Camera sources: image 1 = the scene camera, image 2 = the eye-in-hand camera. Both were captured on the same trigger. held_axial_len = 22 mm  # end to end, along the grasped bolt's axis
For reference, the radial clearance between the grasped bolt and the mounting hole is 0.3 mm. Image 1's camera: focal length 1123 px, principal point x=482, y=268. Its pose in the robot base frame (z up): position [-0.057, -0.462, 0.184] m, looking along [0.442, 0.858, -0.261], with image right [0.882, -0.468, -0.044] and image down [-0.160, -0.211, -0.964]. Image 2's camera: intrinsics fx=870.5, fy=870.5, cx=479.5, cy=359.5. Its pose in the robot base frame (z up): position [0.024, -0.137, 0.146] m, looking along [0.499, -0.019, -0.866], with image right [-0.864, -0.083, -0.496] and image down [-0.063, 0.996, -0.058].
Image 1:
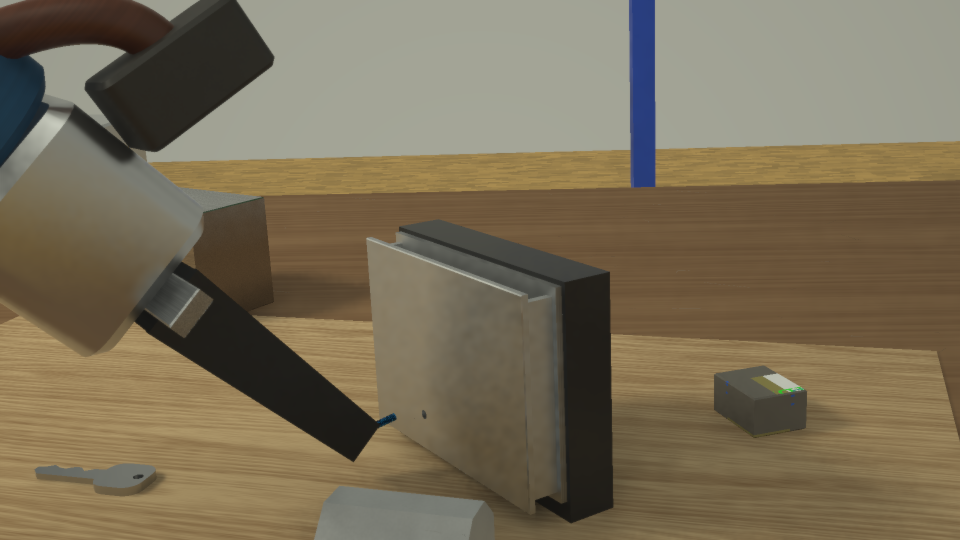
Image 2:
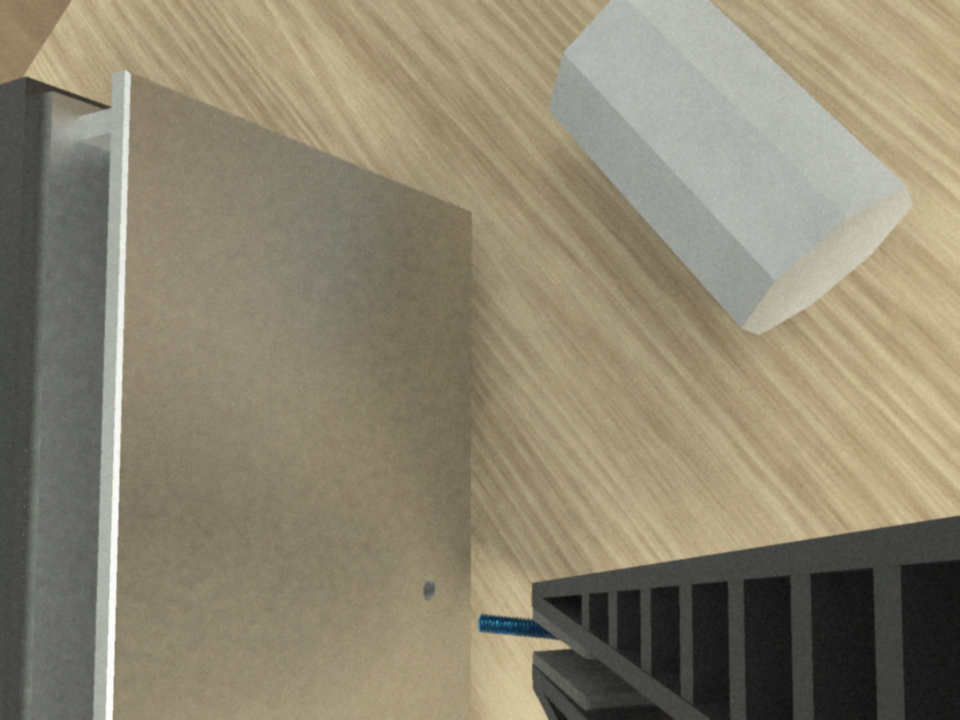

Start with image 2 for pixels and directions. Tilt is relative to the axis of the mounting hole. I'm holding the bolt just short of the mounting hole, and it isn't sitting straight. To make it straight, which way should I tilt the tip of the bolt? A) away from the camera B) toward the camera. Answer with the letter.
A

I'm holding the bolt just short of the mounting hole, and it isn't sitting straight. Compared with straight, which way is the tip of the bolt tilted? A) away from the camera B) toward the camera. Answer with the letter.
B

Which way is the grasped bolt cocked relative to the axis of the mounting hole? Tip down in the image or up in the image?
Down

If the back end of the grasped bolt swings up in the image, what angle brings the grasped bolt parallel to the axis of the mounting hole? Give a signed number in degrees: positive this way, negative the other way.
-2

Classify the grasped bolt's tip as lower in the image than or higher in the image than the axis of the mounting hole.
Lower

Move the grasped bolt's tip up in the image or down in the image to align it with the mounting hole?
Up
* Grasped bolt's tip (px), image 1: x=394, y=416
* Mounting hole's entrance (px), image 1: x=424, y=414
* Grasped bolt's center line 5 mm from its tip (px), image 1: x=383, y=421
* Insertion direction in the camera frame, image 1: [0.83, -0.18, 0.52]
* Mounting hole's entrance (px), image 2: x=429, y=589
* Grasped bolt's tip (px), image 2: x=480, y=622
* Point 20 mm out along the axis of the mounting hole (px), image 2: x=537, y=602
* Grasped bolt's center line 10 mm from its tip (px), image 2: x=540, y=629
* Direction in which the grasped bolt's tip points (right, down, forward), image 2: [-0.94, 0.01, 0.34]
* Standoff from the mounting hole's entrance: 10.3 mm
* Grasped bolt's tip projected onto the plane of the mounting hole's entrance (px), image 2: x=427, y=615
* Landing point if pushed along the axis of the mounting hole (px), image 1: x=418, y=409

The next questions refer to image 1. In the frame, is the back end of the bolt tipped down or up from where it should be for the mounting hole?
down

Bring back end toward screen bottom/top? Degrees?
Toward screen top, 9°

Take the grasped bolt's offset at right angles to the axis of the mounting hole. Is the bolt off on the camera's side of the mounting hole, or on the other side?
the other side

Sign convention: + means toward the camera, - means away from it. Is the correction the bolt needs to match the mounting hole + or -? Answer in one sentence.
The correction is +.
